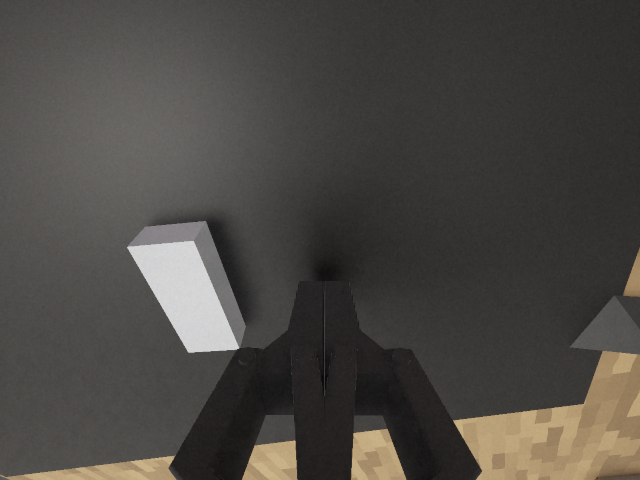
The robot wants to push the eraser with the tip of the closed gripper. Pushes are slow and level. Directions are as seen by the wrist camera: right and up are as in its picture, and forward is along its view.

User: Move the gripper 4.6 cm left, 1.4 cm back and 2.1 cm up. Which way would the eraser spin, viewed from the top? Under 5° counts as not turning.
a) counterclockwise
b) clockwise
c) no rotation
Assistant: a
